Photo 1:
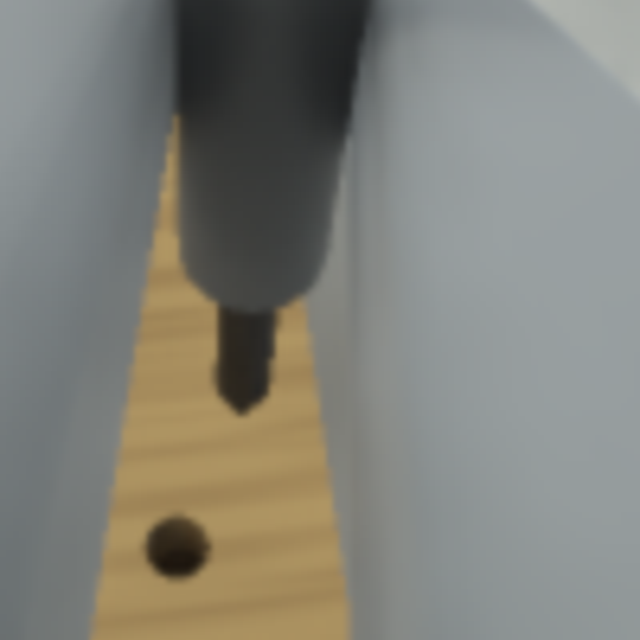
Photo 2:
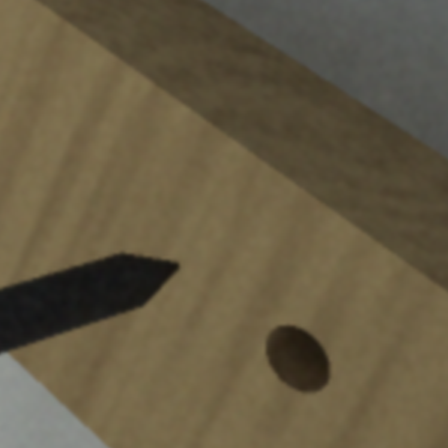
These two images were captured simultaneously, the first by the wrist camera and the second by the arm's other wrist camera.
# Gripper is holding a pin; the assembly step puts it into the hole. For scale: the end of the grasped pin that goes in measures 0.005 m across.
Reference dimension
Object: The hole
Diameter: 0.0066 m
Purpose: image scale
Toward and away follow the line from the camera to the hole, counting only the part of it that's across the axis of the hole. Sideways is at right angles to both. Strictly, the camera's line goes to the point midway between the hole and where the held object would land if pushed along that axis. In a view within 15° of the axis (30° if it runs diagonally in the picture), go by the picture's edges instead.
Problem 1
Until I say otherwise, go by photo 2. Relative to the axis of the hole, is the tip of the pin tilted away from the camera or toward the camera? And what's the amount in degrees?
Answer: toward, 2 degrees
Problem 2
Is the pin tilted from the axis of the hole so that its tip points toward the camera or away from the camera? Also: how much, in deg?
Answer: toward, 2 degrees
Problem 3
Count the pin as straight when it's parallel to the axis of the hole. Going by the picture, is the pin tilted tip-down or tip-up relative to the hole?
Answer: tip-down
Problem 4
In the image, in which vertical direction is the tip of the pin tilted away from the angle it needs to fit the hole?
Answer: Down
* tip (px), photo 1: (240, 413)
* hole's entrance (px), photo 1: (177, 547)
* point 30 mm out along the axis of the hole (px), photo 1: (170, 495)
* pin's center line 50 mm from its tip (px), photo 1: (260, 139)
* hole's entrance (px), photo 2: (297, 358)
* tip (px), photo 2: (176, 265)
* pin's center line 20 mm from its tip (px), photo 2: (43, 307)
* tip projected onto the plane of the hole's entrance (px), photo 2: (233, 230)
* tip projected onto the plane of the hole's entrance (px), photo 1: (238, 439)
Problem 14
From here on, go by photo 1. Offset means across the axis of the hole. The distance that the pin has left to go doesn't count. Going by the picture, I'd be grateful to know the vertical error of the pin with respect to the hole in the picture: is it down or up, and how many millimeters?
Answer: Up, 11 mm
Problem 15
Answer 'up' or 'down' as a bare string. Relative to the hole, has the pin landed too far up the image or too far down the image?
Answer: up
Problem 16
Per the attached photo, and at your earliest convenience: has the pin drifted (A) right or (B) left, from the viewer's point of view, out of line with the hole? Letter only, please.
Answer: A
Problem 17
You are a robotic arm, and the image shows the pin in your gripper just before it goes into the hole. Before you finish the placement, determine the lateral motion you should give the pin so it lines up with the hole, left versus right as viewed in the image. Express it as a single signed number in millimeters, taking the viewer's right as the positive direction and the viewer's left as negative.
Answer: -6 mm
